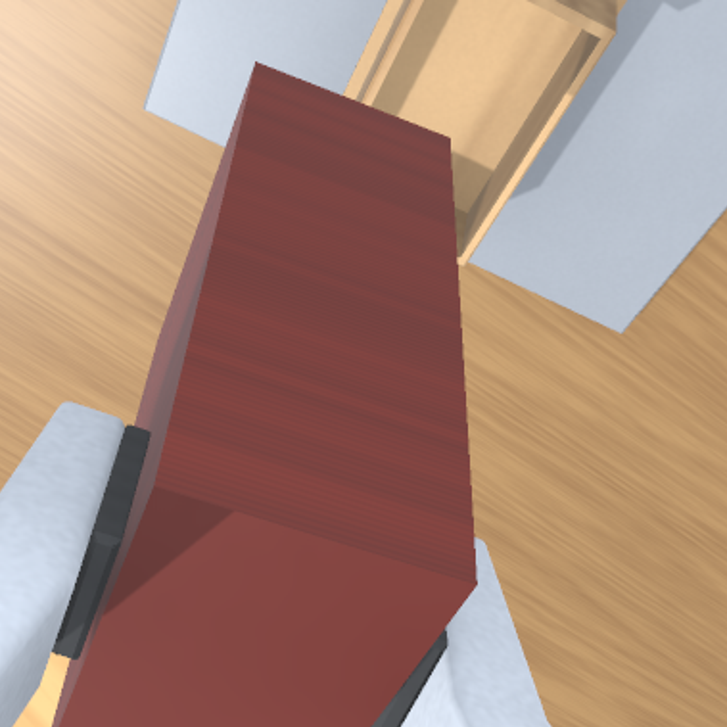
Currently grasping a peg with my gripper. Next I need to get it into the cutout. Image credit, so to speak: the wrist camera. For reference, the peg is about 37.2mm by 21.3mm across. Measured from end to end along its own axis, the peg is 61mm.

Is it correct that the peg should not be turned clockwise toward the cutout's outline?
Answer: No
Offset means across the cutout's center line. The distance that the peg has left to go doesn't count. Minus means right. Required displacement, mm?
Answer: -15 mm
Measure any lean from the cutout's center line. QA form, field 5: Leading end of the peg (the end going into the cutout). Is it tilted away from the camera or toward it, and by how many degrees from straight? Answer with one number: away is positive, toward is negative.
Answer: 3°
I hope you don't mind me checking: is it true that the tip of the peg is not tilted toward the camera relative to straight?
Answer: Yes
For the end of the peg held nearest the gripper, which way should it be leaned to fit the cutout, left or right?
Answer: left
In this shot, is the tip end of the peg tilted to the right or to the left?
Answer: It's tilted to the left.
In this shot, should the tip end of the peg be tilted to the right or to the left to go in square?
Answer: It should be tilted to the right.
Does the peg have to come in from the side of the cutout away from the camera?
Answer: No
